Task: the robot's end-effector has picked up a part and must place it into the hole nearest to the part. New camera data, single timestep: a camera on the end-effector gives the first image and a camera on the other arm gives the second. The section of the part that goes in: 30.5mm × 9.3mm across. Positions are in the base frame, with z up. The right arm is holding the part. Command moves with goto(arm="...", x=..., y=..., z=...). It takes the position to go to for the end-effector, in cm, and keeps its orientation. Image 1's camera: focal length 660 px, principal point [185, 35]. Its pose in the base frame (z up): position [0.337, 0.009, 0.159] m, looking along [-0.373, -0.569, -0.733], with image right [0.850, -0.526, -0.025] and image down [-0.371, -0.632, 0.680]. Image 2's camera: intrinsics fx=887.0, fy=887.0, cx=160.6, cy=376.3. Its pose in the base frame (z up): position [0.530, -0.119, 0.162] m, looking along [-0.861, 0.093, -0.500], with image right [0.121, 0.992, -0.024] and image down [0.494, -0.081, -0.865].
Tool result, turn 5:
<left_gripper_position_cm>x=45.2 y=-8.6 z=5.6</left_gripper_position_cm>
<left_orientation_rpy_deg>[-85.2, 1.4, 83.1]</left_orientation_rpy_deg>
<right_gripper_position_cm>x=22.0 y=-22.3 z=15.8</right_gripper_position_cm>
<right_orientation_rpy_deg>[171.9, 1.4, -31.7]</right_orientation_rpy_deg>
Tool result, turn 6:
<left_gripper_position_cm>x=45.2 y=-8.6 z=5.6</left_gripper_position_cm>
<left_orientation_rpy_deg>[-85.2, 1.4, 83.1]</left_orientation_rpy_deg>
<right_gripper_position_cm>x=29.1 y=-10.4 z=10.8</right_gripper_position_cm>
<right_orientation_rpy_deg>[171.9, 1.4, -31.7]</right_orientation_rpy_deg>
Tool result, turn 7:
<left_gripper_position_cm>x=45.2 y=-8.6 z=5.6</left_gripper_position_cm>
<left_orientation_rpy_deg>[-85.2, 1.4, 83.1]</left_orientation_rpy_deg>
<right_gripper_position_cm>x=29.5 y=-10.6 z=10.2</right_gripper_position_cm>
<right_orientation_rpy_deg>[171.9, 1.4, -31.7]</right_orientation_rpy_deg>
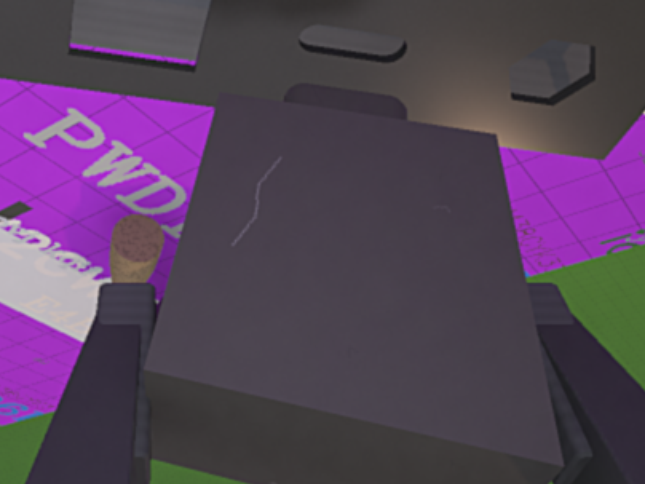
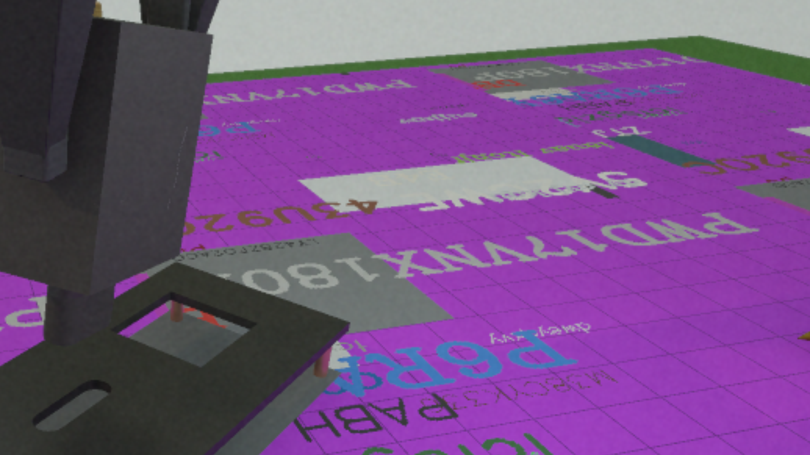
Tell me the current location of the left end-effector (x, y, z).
x=45.2 y=-8.6 z=5.6
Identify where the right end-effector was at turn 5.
x=22.0 y=-22.3 z=15.8
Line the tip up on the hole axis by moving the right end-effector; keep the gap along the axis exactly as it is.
goto(arm="right", x=30.1, y=-10.8, z=10.2)
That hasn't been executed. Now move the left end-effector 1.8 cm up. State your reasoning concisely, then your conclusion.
Now at x=45.2 y=-8.6 z=5.6
Move by x=0.0 y=0.0 z=1.8
x: 45.2 + 0.0 = 45.2
y: -8.6 + 0.0 = -8.6
z: 5.6 + 1.8 = 7.4
Final answer: goto(arm="left", x=45.2, y=-8.6, z=7.4)
